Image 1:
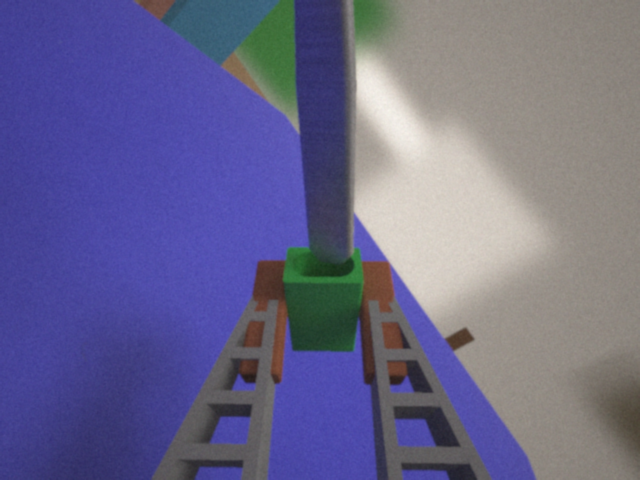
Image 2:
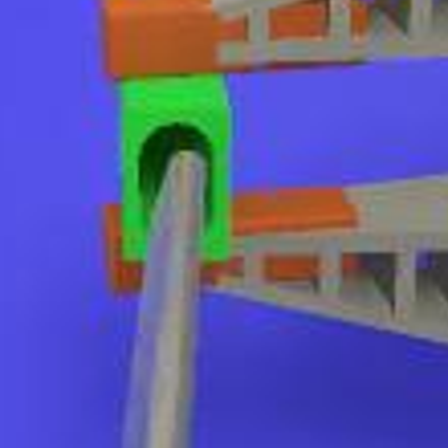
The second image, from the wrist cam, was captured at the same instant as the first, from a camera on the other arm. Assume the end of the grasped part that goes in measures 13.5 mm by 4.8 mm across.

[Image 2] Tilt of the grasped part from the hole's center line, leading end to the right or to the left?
Right
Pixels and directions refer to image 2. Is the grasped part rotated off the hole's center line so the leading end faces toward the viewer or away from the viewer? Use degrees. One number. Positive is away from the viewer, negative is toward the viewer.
-2
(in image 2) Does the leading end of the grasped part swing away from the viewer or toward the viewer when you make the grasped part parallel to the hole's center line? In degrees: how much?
Away, 2°
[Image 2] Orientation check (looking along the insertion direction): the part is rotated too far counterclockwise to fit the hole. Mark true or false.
False
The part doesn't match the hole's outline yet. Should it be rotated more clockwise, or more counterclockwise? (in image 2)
It should be rotated more counterclockwise.
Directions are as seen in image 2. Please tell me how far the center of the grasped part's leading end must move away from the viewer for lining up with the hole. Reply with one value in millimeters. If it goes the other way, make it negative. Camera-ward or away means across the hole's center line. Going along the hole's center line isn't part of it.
2.3
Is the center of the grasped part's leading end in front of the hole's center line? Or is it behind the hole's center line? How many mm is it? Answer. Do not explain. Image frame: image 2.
In front, 2.3 mm
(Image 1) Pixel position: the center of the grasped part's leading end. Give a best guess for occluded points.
x=331, y=260
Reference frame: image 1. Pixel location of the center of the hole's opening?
x=323, y=264
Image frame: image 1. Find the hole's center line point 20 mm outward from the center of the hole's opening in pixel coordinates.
x=323, y=212
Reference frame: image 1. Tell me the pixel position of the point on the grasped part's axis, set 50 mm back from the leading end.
x=325, y=77
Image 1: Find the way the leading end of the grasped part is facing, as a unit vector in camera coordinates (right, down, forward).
[0.04, 0.81, 0.59]
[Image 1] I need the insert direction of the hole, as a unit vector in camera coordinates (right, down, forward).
[0.00, 0.74, 0.67]
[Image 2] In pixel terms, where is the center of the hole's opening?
x=176, y=185
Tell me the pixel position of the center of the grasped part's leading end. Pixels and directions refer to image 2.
x=179, y=177
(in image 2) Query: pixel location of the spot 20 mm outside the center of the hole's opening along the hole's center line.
x=186, y=266
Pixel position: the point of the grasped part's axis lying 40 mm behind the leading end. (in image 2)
x=161, y=376
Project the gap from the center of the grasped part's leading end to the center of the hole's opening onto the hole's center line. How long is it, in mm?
2.0 mm
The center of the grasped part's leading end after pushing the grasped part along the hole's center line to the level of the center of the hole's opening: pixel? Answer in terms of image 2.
x=178, y=170
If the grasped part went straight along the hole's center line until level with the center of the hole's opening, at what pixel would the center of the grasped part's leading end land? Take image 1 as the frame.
x=330, y=264
